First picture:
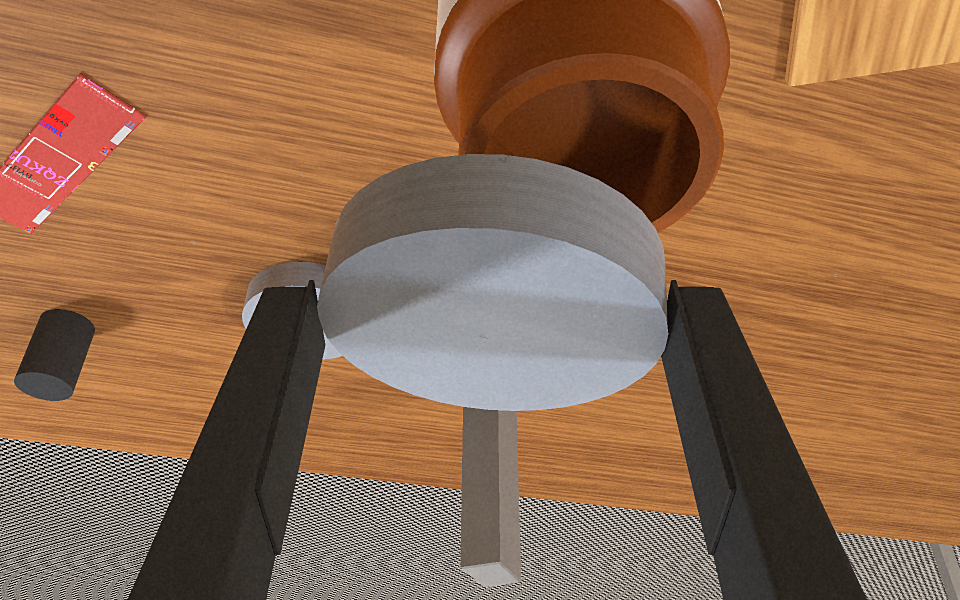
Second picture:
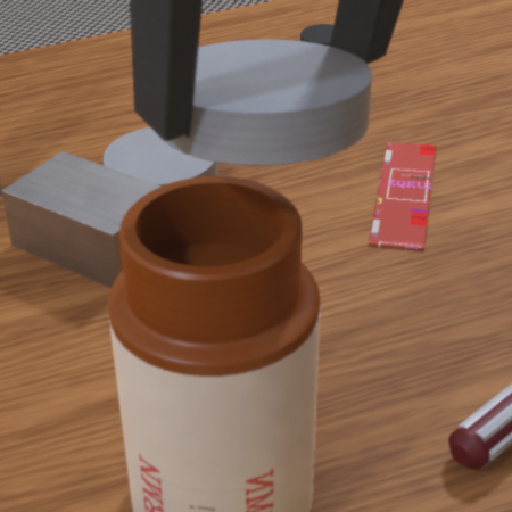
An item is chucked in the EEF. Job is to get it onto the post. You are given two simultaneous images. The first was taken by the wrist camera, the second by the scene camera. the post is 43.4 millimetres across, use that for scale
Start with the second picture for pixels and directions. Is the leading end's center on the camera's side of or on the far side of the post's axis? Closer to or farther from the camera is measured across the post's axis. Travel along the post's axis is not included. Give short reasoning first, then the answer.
The second picture: leading end at (260, 122), post at (210, 222)
The first picture: leading end at (497, 267), post at (589, 169)
Let g be the gap along the axis, d the offset away from the second picture's camera, and s the offset to the right in the second picture
s ≈ 12.4 mm
In the second picture it looks 22.3 mm out along the axis: 0.83 g + 0.56 d - 0.02 s = 22.3
In the first picture it looks -15.3 mm across the axis (right is positive): -0.73 d - 0.68 s = -15.3
Solving: g = 20.8 mm, d = 9.4 mm
So: Far side
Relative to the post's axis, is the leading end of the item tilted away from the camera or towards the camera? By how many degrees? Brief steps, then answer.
If it were straight, the item would be seen about 61° from end-on
It's seen about 68° from end-on
Its back end leans 68 - 61 = 7° away from the camera, so its leading end points towards the camera
So: 7° towards
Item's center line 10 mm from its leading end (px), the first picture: (491, 324)
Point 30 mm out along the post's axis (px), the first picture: (606, 315)
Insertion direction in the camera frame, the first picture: [0.00, -0.80, 0.60]
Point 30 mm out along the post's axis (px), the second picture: (205, 108)
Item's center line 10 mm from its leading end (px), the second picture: (261, 81)
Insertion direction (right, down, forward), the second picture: [0.07, 0.78, 0.62]
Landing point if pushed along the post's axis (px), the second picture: (261, 199)
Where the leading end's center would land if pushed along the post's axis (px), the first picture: (495, 170)
